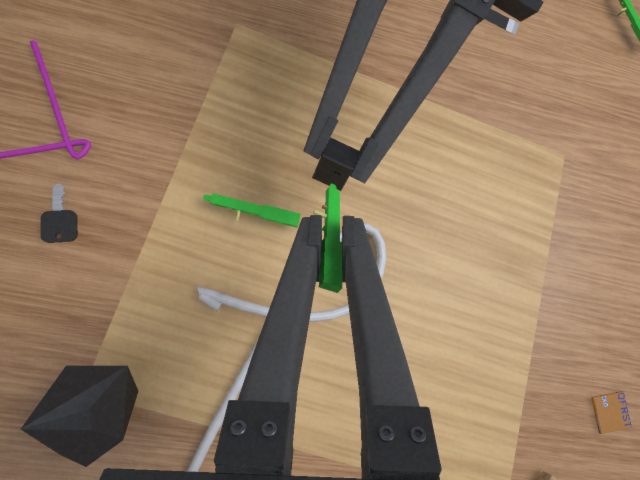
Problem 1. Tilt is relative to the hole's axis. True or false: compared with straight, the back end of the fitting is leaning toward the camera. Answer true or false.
true
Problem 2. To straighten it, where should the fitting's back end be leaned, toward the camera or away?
It should be leaned away from the camera.
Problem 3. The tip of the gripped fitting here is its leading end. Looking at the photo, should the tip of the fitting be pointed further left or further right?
It should be pointed further right.
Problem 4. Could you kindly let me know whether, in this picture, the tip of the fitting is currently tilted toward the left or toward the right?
The tip is tilted toward the left.
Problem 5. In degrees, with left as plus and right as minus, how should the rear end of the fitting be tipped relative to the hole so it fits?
+12°
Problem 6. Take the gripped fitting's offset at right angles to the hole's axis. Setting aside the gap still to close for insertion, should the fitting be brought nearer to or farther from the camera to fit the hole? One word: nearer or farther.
nearer
